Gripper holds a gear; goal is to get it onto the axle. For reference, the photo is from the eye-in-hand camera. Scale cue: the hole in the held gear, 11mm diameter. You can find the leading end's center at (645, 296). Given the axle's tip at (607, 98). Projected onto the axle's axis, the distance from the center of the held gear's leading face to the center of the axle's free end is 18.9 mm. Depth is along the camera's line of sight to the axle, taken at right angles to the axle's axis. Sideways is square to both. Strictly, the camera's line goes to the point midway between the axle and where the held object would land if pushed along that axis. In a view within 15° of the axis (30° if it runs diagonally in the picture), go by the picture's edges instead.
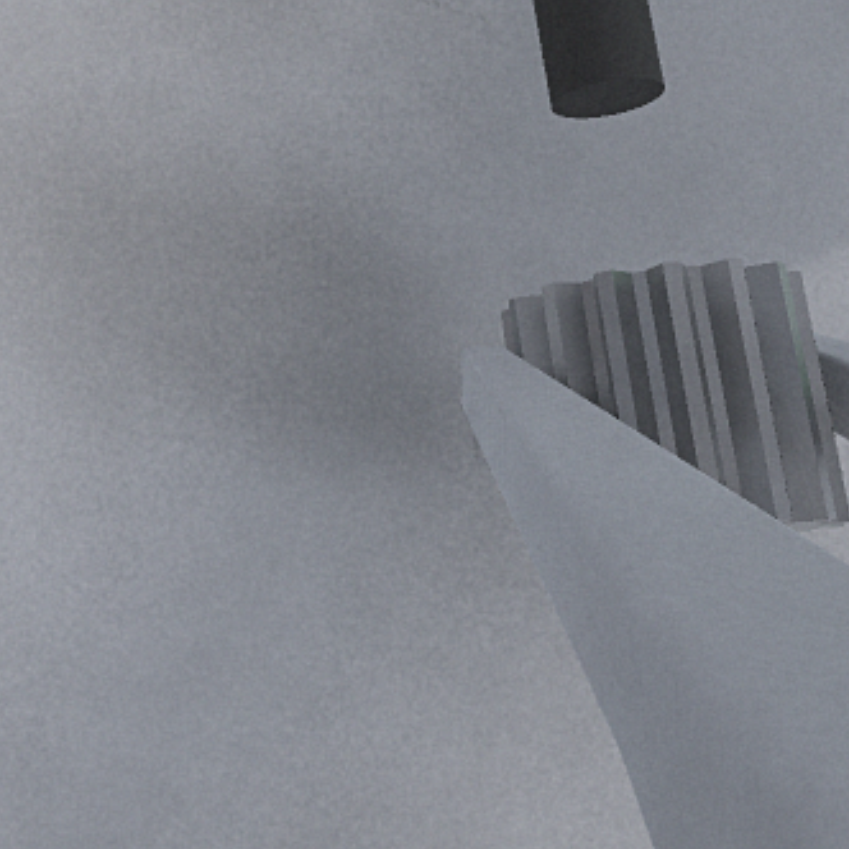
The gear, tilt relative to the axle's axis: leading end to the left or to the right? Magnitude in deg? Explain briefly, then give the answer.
Leading end at (645, 296)
10 mm back along its center line: (664, 408)
If it were straight, that would be at (666, 407)
The difference has a component of 1.4 px to the left
At about 12.67 px/mm, that's 1.4 / 12.67 = 0.1 mm
Its back end leans asin(0.1 / 10) = 1° that way, so its leading end points to the right
Answer: right, 1°
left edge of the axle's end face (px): (551, 109)
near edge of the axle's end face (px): (604, 81)
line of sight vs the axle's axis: 71°
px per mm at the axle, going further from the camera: 3.6
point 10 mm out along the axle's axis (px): (626, 201)
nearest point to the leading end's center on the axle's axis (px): (643, 296)
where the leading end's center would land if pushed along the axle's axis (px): (609, 97)
